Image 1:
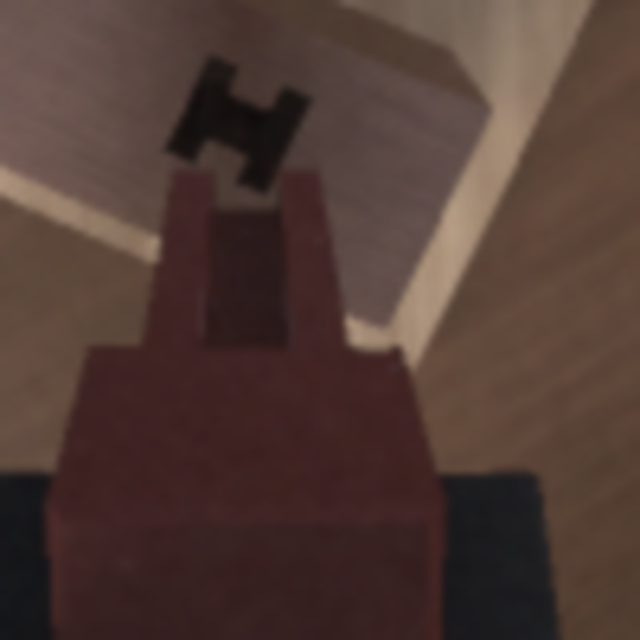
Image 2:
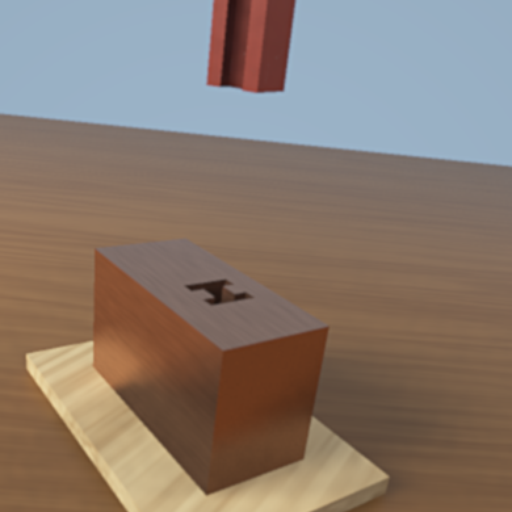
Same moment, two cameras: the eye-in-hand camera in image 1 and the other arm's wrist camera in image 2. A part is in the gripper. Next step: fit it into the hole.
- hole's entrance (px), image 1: (238, 125)
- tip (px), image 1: (245, 239)
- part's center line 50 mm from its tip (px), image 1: (245, 402)
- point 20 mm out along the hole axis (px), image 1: (238, 157)
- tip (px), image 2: (245, 88)
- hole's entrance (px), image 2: (218, 291)
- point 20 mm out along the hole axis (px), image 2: (224, 235)
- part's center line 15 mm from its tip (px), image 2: (251, 33)
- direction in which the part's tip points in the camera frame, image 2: [-0.10, 0.91, 0.41]
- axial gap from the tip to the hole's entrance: 65.6 mm
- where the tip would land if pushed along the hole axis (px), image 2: (223, 290)
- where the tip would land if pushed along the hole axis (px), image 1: (243, 114)
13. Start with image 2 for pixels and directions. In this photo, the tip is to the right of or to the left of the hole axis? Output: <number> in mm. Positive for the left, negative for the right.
-1.5
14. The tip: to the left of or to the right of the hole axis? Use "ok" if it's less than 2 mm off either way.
ok
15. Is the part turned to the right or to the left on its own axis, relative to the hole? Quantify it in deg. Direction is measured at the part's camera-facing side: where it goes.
right, 24°
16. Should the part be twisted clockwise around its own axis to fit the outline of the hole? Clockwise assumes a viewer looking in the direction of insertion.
yes
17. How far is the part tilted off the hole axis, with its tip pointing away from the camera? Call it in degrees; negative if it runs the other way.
0
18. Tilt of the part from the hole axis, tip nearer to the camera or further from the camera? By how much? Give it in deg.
0°
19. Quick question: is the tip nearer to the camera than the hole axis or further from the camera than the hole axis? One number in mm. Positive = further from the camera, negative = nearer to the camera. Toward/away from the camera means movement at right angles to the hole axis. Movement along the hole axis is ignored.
1.1
